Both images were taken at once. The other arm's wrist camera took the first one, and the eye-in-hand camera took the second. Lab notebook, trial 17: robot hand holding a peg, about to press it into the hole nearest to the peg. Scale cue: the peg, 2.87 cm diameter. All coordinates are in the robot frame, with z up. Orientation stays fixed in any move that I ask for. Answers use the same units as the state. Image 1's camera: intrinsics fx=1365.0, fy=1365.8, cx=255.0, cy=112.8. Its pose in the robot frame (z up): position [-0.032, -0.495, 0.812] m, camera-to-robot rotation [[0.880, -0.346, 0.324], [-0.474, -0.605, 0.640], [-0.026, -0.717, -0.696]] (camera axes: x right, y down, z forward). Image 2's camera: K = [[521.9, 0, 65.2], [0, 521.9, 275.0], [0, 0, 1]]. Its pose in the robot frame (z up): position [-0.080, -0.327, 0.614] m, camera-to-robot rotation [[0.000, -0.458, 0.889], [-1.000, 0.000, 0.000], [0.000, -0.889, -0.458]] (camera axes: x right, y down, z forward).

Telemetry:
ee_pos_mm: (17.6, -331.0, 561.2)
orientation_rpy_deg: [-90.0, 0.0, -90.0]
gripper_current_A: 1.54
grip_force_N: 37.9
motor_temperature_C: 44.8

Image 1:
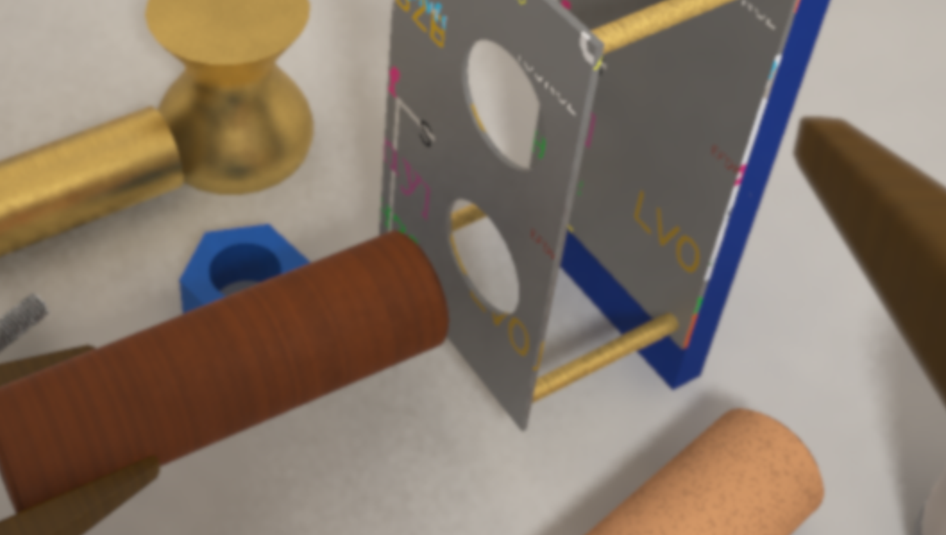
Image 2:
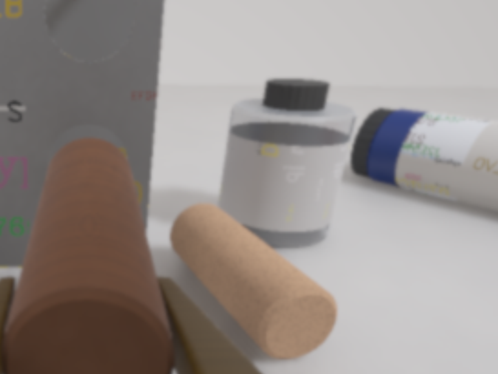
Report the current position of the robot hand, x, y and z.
(17.6, -331.0, 561.2)
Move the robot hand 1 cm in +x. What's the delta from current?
(10.0, 0.0, 0.0)
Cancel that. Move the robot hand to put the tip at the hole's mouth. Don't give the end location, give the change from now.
(17.2, -0.1, 0.2)
